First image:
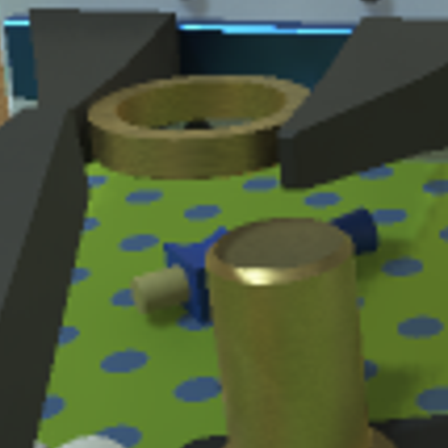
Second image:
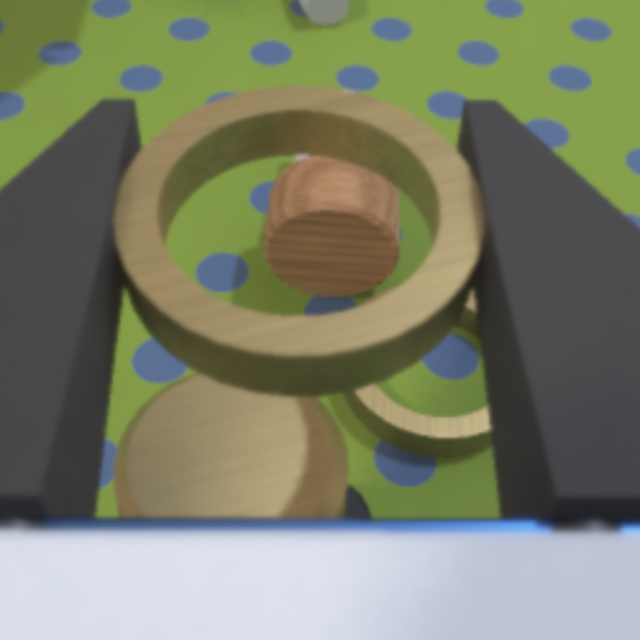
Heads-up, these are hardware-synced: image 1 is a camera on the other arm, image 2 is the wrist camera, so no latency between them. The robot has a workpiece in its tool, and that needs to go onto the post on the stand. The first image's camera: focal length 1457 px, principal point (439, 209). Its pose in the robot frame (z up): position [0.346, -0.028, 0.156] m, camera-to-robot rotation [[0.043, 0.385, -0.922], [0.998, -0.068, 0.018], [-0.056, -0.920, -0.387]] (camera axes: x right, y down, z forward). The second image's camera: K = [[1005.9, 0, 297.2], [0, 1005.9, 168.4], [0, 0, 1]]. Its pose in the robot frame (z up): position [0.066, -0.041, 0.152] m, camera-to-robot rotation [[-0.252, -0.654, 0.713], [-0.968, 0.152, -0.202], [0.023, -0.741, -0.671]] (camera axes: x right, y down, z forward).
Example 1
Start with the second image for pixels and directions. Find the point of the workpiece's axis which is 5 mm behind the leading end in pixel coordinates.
(299, 213)
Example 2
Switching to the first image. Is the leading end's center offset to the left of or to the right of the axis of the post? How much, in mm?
10 mm left
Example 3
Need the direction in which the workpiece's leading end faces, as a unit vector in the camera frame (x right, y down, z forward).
[0.03, 0.93, 0.36]
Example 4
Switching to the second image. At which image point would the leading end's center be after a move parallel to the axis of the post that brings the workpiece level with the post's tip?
(294, 377)
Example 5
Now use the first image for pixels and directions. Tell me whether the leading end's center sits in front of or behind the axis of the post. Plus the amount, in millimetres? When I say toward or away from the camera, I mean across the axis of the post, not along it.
7 mm in front
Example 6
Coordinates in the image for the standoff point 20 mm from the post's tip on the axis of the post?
(266, 129)
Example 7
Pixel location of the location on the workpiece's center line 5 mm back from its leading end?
(202, 113)
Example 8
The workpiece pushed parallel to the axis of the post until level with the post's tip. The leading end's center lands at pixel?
(220, 266)
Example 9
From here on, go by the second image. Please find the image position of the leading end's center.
(298, 248)
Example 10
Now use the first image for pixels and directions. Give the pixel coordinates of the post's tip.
(278, 242)
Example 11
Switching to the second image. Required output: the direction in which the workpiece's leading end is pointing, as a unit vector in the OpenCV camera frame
[0.00, 0.71, 0.70]
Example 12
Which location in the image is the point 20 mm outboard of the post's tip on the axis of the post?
(227, 333)
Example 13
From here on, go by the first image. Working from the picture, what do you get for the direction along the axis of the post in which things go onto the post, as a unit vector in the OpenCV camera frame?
[0.06, 0.92, 0.39]
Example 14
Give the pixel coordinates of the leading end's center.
(205, 143)
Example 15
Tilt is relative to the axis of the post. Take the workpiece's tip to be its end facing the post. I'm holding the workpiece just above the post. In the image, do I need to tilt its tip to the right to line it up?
Yes
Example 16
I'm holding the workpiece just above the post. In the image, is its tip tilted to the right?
No
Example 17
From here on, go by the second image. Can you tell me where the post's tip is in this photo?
(231, 454)
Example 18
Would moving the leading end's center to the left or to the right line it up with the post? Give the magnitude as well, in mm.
7 mm left
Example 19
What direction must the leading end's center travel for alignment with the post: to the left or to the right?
Left
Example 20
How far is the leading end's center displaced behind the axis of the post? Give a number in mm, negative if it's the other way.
10
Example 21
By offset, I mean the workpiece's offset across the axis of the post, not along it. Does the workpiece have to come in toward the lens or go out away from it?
in
